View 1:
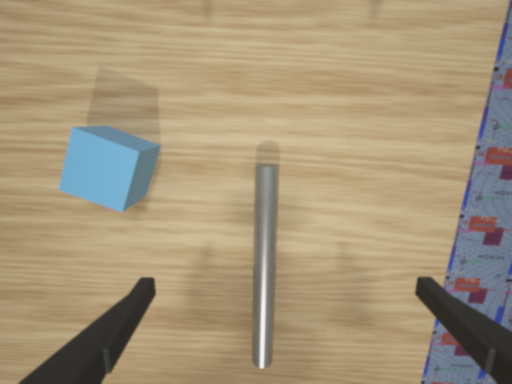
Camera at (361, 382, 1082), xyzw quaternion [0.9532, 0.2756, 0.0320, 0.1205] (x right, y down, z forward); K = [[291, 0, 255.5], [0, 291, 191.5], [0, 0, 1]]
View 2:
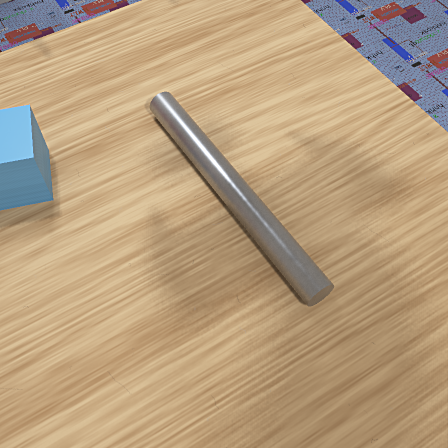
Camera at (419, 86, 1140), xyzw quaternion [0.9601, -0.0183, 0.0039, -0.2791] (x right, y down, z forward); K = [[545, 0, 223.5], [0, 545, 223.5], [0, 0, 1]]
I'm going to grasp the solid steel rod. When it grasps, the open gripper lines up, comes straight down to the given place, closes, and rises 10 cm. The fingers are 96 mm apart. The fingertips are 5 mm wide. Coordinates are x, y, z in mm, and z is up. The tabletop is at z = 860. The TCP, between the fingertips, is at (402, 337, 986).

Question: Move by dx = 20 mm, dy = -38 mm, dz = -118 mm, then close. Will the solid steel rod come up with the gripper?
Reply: Yes.
